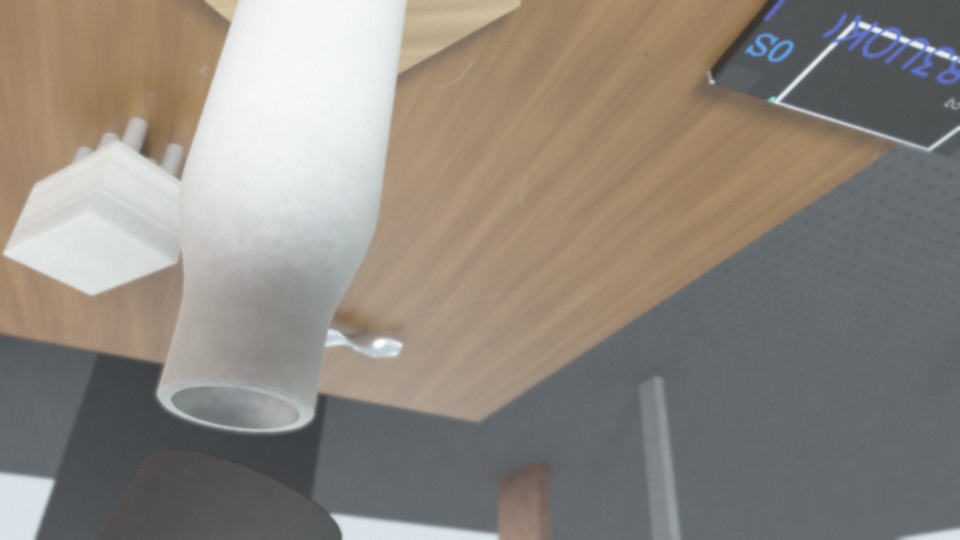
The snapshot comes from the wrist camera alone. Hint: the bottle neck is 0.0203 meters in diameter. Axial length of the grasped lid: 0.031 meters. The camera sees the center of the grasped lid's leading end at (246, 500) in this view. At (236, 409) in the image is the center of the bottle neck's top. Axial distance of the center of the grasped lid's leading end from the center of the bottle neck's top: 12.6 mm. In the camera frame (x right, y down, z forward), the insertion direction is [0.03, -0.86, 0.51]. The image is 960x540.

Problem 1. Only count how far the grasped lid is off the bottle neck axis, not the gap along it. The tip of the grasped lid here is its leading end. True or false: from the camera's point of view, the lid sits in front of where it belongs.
True
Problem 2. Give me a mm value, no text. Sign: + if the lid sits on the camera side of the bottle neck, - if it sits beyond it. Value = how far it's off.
5.0
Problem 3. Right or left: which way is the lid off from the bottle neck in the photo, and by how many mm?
Right, 3.5 mm
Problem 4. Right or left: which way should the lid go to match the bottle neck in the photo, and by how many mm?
Left, 3.5 mm
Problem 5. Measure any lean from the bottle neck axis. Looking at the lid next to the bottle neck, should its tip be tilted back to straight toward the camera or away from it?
Its tip should be tilted back toward the camera.
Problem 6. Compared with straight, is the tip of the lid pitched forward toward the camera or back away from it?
The tip is pitched back away from the camera.
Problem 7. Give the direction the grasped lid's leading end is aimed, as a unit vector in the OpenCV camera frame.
[0.27, -0.73, 0.63]
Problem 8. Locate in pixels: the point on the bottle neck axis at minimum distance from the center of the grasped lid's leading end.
(215, 505)
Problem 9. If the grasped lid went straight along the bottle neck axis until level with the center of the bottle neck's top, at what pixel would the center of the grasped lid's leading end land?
(266, 401)
